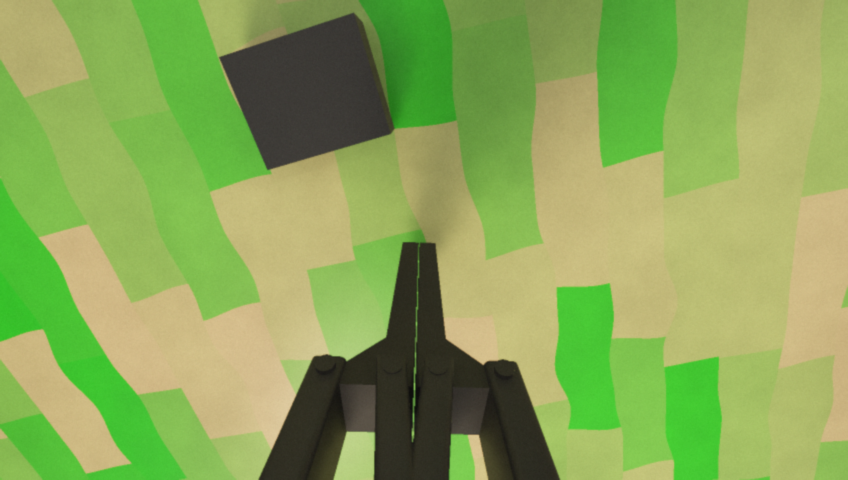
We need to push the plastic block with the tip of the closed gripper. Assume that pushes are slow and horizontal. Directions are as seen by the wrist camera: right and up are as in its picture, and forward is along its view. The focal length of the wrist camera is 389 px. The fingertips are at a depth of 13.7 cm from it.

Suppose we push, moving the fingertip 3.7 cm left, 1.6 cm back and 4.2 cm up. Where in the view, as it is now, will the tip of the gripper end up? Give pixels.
[297, 135]

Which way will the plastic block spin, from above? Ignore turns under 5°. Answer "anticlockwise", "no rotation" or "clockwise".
clockwise

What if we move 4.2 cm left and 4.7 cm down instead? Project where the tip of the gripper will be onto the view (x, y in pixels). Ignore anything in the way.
[300, 397]

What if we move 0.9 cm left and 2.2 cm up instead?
[392, 203]
